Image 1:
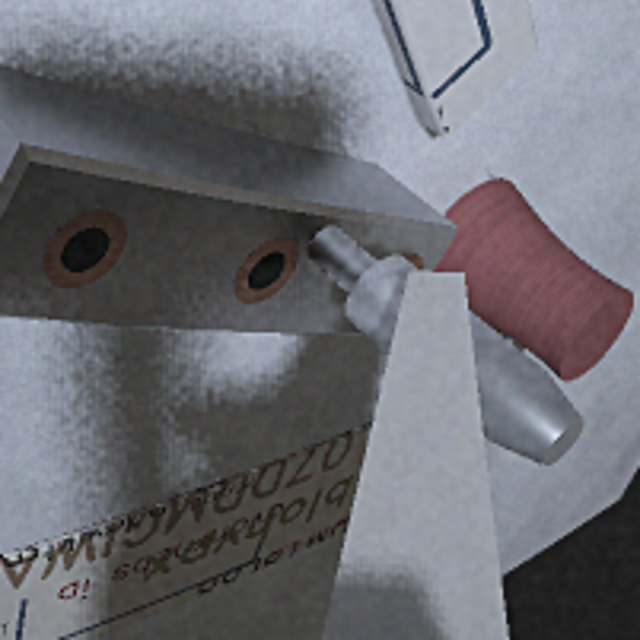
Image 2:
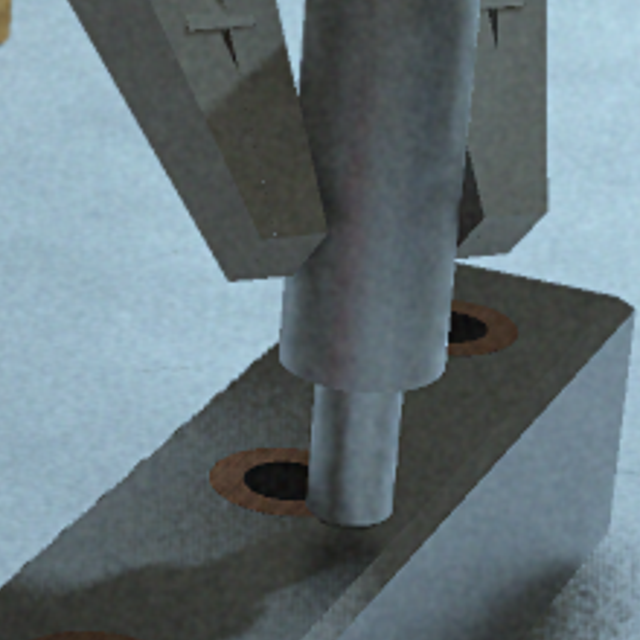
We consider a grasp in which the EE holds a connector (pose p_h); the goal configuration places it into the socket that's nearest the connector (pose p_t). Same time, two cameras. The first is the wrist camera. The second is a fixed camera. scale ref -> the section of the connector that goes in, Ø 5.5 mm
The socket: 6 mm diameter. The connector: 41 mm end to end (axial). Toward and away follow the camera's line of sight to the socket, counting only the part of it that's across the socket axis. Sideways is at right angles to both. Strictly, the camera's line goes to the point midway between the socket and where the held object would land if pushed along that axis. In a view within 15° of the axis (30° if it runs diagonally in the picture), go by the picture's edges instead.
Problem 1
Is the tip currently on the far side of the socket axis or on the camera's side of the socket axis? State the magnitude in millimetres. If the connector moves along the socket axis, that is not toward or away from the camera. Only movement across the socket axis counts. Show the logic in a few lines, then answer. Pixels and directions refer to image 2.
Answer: Image 2: tip at x=348, y=518, socket at x=288, y=481
Image 1: tip at x=320, y=239, socket at x=266, y=271
Let g be the gap along the axis, d the offset away from image 2's camera, and s the offset to the right in image 2
s ≈ 4.0 mm
In image 2 it looks -2.0 mm out along the axis: 0.9 g + 0.43 d = -2.0
In image 1 it looks 2.1 mm out along the axis: 0.84 g - 0.4 d - 0.38 s = 2.1
Solving: g = 1.0 mm, d = -6.8 mm
So: camera's side, 6.8 mm

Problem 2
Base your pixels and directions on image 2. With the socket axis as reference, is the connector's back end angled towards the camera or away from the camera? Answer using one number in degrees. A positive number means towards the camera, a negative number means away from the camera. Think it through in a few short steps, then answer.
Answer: If it were straight, the connector would be seen about 64° from end-on
It's seen about 64° from end-on
Its back end leans 64 - 64 = 0°
So: 0

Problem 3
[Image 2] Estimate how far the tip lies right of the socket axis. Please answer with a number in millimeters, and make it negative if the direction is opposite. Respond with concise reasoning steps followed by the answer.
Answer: Tip at x=348, y=518, socket at x=288, y=481
Gap along the axis ≈ 1.1 mm
Pushed straight in, it lands at x=346, y=533
Its miss has a component of 62.3 px right
Scale that way ≈ 15.56 px/mm
Offset = 62.3 / 15.56 = 4.0 mm
So: 4.0
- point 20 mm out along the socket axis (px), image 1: x=372, y=368
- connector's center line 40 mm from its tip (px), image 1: x=554, y=435
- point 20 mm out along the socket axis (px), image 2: x=310, y=195
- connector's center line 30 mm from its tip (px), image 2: x=386, y=67
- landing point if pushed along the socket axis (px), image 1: x=314, y=235
